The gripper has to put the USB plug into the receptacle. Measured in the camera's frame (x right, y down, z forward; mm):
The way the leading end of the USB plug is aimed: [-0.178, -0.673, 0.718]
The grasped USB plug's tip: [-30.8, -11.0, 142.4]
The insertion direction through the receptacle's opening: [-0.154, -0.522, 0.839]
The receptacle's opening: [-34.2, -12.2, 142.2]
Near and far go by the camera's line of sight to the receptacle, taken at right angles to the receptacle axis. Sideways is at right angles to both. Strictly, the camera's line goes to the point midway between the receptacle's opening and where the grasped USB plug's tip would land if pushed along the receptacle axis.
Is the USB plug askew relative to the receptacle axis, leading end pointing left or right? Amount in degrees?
Left, 4°
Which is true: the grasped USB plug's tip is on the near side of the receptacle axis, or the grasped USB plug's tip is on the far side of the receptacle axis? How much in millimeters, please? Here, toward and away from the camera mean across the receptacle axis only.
Far side, 0.5 mm
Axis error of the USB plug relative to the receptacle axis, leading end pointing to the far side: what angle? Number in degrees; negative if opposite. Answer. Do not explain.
-11
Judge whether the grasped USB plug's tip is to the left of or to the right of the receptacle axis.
Right
